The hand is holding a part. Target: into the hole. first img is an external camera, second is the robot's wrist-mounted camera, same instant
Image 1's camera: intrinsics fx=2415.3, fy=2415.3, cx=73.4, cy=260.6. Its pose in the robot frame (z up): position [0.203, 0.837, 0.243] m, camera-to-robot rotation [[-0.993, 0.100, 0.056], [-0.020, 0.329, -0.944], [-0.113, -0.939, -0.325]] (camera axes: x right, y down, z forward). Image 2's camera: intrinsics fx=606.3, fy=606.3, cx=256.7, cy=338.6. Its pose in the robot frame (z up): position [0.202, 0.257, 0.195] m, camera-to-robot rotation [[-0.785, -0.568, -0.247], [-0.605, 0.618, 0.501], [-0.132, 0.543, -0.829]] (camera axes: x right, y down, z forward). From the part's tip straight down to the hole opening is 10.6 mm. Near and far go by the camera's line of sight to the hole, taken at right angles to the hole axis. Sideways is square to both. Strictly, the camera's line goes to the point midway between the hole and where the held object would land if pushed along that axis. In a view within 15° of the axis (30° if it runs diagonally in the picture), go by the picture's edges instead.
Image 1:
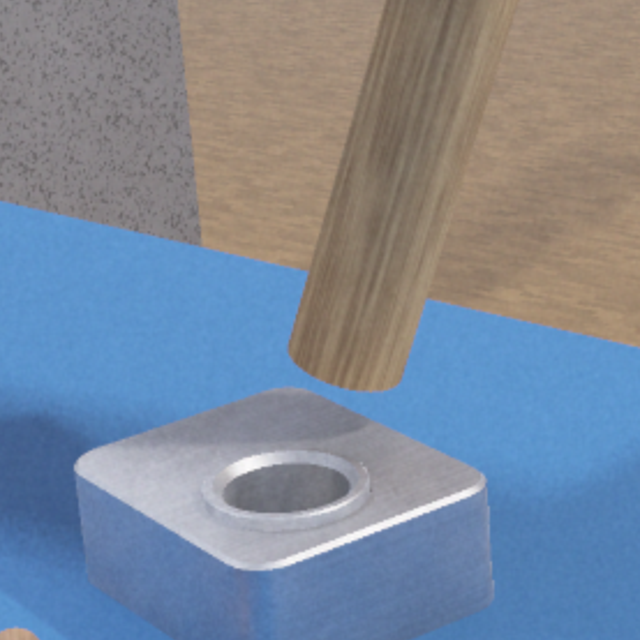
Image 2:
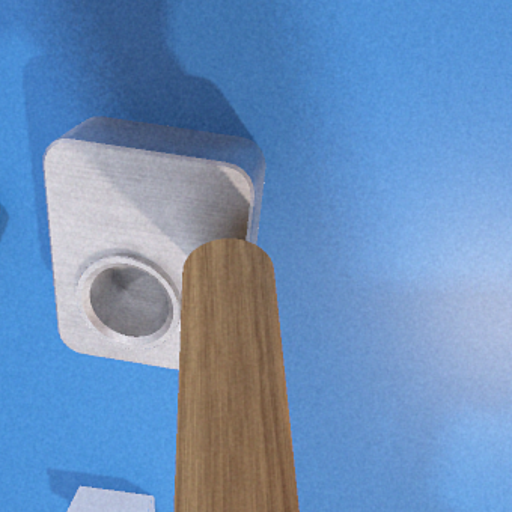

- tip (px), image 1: (344, 361)
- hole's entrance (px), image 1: (285, 481)
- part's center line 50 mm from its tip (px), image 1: (404, 159)
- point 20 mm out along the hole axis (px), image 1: (277, 393)
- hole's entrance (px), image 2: (127, 305)
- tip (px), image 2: (228, 273)
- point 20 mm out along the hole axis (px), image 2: (106, 339)
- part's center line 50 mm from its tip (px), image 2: (233, 421)
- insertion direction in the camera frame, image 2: [0.13, -0.54, 0.83]
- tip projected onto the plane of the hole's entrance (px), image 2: (234, 257)
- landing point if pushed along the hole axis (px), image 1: (348, 404)
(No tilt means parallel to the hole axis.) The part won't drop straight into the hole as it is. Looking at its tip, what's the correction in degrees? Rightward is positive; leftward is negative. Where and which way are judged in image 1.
+18.7°
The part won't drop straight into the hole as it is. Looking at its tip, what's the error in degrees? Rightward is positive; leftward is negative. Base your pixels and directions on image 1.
-18.7°
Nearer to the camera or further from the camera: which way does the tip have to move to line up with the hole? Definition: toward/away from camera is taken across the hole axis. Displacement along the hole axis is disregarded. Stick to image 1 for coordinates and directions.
nearer
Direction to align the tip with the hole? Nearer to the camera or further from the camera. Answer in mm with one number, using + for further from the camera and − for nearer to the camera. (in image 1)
-37.9
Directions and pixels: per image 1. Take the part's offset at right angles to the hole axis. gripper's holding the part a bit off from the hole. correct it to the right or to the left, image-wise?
to the left
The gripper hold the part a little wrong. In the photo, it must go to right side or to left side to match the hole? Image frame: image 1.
Left side
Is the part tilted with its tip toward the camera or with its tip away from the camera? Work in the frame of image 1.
It's tilted 6.2° with its tip away from the camera.
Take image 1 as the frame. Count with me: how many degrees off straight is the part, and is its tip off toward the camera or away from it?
6.2 degrees, away from the camera.
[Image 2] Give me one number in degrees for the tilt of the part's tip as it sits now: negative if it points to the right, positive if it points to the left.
+16.9°
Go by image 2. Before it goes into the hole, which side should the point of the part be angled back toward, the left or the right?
It should be angled back toward the right.
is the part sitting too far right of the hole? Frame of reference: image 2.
yes
